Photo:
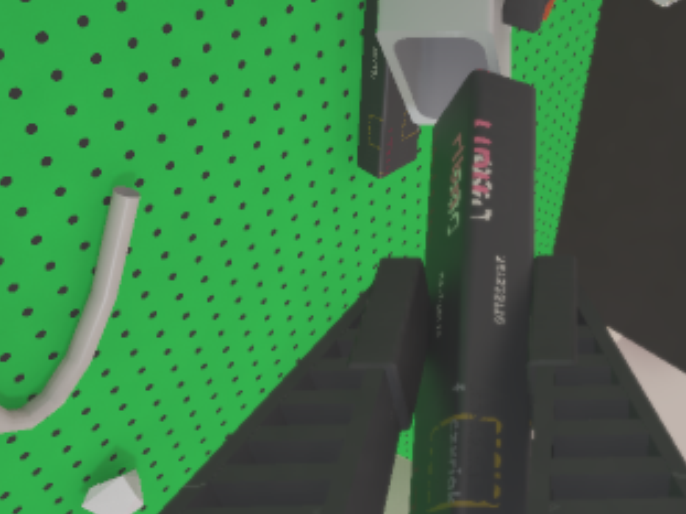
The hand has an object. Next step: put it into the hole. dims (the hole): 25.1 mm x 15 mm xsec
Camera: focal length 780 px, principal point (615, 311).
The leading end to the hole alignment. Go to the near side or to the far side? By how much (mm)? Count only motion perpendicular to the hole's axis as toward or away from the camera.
Near side, 2.1 mm
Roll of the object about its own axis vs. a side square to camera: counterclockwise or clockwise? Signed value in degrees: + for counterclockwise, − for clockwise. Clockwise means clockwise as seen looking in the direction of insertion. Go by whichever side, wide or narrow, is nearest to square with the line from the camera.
-21
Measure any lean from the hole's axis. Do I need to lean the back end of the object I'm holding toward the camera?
No.
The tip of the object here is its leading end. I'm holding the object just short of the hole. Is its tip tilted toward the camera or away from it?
Away from the camera.
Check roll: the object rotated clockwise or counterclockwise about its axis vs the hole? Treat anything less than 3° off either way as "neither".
Clockwise
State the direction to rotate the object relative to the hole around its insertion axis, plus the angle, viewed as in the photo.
counterclockwise, 29°
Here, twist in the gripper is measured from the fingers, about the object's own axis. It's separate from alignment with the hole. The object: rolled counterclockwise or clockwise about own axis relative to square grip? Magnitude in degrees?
Clockwise, 29°
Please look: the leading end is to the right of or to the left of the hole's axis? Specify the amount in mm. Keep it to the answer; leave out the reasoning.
Right, 6.0 mm
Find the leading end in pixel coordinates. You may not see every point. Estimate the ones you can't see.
(482, 108)
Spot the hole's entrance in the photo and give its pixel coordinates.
(449, 82)
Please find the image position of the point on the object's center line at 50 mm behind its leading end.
(472, 379)
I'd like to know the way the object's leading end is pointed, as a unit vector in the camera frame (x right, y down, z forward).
[-0.02, -0.94, 0.33]
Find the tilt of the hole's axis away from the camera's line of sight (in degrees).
57°
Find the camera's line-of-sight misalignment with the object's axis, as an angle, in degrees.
57°
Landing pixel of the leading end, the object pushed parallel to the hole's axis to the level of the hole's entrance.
(483, 91)
